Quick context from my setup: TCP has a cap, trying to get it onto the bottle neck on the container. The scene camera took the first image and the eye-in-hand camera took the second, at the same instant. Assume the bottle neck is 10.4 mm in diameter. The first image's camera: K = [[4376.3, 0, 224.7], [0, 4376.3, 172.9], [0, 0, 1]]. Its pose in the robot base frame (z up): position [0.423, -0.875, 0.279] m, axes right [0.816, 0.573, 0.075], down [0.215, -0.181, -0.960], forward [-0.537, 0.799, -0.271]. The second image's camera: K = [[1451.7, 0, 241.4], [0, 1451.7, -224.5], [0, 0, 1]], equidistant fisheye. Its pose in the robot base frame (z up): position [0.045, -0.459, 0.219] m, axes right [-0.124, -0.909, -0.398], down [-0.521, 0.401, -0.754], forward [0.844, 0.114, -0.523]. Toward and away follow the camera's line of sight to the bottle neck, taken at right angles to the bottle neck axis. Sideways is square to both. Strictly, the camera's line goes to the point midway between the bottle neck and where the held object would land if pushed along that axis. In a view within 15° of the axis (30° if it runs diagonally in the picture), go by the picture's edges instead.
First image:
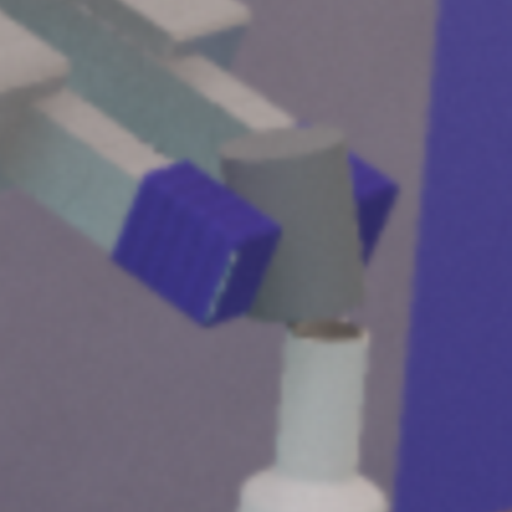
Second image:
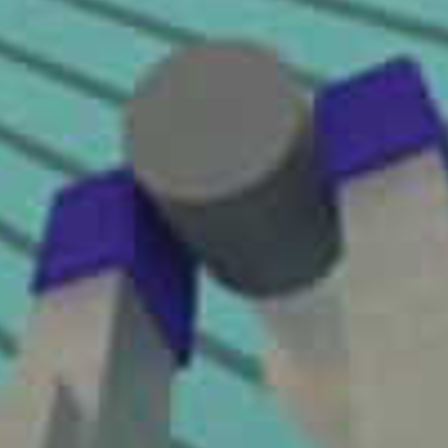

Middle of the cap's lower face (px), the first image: (303, 304)
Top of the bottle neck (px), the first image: (327, 329)
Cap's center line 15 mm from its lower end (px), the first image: (288, 190)
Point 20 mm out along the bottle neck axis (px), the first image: (340, 178)
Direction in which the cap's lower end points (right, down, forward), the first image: [0.13, 0.96, 0.24]
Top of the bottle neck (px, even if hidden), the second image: (260, 236)
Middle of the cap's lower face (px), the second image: (274, 225)
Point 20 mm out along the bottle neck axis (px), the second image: (174, 115)
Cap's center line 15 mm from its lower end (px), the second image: (230, 151)
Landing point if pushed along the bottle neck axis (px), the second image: (288, 244)
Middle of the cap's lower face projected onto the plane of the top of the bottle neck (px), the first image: (301, 329)
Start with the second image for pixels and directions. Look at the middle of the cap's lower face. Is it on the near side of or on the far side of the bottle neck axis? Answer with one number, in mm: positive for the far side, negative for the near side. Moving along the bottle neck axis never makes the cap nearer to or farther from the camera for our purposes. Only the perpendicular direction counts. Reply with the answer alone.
-3
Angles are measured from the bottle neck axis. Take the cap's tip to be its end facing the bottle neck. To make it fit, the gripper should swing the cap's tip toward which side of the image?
Right
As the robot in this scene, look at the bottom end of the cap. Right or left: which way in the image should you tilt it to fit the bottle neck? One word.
right
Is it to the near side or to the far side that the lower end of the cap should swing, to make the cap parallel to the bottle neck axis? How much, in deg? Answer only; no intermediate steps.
12° to the near side
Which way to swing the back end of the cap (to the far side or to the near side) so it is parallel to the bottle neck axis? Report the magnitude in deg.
12° to the far side
